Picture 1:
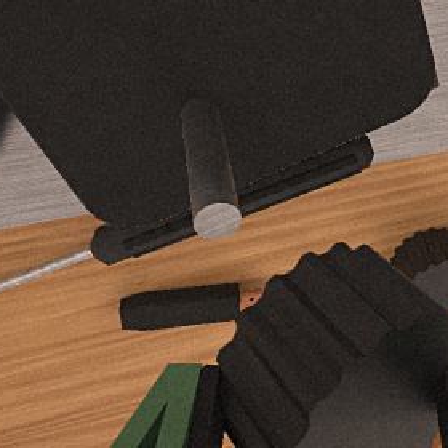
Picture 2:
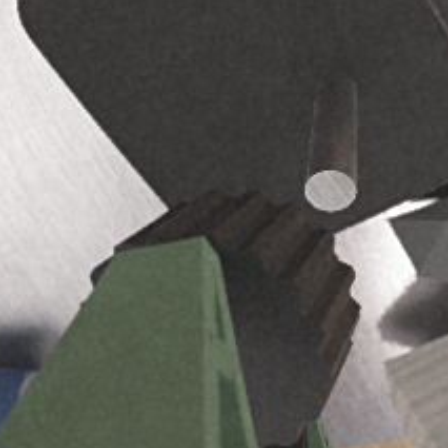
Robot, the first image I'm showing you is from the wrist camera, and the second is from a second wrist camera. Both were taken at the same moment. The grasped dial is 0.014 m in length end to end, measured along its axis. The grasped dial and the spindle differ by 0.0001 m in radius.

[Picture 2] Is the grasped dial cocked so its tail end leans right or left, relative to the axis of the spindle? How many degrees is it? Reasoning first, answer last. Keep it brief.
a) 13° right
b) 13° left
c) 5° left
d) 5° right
Leading end at [245, 297]
10 mm back along its center line: [211, 337]
If it were straight, that would be at [231, 364]
The difference has a component of 22.8 px left
At about 10.04 px/mm, that's 22.8 / 10.04 = 2.3 mm
Its tail end leans asin(2.3 / 10) = 13° that way, so its leading end points right
Answer: b
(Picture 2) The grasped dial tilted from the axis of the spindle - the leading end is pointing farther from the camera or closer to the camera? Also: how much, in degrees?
18° farther
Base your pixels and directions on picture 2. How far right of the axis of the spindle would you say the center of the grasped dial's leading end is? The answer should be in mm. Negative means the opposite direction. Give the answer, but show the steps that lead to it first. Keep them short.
Leading end at [245, 297], spindle at [330, 191]
Gap along the axis ≈ 29.1 mm
Pushed straight on, it lands at [274, 154]
Its miss has a component of 60.4 px left
Scale that way ≈ 6.81 px/mm
Offset = 60.4 / 6.81 = 8.9 mm
Answer: -8.9
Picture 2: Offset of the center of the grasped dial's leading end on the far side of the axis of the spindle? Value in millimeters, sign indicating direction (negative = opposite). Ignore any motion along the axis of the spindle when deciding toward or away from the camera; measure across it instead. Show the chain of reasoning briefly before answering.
Picture 2: leading end at [245, 297], spindle at [330, 191]
Picture 1: leading end at [309, 339], spindle at [217, 221]
Let g be the gap along the axis, d the offset away from picture 2's camera, and s the offset to the right in picture 2
s ≈ -8.9 mm
In picture 2 it looks 12.7 mm out along the axis: 0.6 g + 0.8 d + 0.06 s = 12.7
In picture 1 it looks 15.7 mm out along the axis: 0.69 g - 0.28 d + 0.67 s = 15.7
Solving: g = 29.2 mm, d = -5.4 mm
Answer: -5.4
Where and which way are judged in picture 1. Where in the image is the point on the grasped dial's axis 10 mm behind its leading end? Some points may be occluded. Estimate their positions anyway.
[363, 399]
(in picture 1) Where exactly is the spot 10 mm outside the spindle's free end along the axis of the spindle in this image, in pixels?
[225, 268]
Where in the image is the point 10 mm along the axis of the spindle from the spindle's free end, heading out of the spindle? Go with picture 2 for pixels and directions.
[327, 234]
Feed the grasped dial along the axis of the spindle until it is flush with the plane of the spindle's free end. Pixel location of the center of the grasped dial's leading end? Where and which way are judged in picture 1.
[266, 182]
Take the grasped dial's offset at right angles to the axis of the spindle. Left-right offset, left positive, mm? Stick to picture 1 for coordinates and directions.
-8.8 mm
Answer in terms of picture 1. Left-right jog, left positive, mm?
8.8 mm
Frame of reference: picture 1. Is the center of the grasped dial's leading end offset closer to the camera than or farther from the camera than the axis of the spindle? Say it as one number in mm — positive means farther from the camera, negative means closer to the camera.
-5.6
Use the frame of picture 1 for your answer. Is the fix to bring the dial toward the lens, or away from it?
Away from the lens, 5.6 mm.
